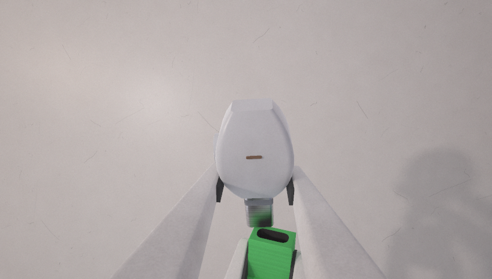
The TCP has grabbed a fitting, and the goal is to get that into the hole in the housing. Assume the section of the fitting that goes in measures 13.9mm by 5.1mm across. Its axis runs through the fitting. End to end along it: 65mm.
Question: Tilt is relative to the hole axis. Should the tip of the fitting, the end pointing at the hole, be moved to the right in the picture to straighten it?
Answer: No
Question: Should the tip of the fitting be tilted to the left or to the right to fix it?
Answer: The tip should be tilted to the left.
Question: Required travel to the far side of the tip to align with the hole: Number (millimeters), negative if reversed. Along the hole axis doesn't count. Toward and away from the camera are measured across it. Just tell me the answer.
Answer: -6
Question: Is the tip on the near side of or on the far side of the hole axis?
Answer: Far side
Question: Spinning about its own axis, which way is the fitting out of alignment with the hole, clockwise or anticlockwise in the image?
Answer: It's out anticlockwise.
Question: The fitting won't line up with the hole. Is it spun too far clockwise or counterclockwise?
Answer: It's spun 15.9° too far counterclockwise.
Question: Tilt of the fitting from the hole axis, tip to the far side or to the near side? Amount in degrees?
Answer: Far side, 6.7°
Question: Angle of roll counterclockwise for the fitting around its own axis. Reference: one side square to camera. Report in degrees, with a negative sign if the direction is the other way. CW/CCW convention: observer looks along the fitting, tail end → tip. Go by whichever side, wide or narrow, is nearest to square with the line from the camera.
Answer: -3.0
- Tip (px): (260, 223)
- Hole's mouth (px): (272, 235)
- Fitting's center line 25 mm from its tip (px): (257, 184)
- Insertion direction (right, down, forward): [0.00, 0.92, 0.38]
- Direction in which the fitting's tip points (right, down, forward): [0.08, 0.87, 0.48]
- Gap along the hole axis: 2 mm
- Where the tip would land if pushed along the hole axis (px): (260, 226)
